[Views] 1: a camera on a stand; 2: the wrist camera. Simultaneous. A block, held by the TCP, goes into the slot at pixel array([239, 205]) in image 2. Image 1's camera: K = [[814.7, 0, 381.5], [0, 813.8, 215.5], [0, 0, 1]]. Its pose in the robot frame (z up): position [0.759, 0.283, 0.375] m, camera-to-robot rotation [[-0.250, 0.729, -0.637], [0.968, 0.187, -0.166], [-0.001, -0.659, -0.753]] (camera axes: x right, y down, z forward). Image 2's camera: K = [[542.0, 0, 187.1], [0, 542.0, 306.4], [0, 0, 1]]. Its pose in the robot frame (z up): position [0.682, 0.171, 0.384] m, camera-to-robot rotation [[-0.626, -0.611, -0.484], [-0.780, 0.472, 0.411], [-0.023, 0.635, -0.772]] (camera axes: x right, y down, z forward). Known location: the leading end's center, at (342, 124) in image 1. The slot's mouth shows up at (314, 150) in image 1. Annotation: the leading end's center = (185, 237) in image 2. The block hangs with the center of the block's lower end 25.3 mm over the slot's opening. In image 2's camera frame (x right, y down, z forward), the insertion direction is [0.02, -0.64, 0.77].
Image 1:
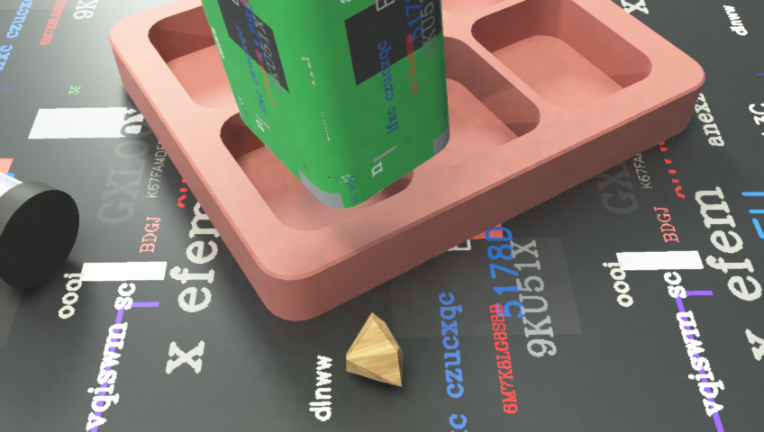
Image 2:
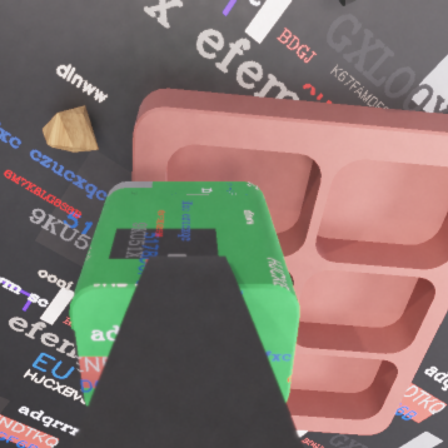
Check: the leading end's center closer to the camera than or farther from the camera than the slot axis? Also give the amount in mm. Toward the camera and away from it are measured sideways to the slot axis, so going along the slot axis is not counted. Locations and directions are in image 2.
Closer, 3.1 mm
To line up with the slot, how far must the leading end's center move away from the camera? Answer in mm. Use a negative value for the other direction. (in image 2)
3.1
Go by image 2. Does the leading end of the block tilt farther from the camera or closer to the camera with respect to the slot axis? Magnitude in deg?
Farther, 7 degrees
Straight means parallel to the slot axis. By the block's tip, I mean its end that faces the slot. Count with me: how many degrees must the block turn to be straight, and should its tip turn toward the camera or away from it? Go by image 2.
7 degrees, toward the camera.
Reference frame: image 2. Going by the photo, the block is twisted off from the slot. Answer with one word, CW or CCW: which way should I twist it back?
CW
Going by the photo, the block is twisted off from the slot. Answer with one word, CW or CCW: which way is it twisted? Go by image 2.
CCW
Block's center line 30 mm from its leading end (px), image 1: (323, 32)
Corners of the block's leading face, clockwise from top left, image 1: (234, 110), (346, 46), (458, 139), (338, 217)
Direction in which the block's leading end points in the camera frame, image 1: [0.11, 0.61, 0.78]
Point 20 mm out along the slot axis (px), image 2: (242, 234)
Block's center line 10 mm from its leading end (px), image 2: (185, 250)
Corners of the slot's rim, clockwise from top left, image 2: (167, 141), (327, 156), (300, 259), (161, 248)
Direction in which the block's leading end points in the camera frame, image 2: [0.00, -0.54, 0.84]
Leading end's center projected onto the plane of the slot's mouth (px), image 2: (187, 199)
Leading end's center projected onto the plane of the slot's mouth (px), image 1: (345, 191)
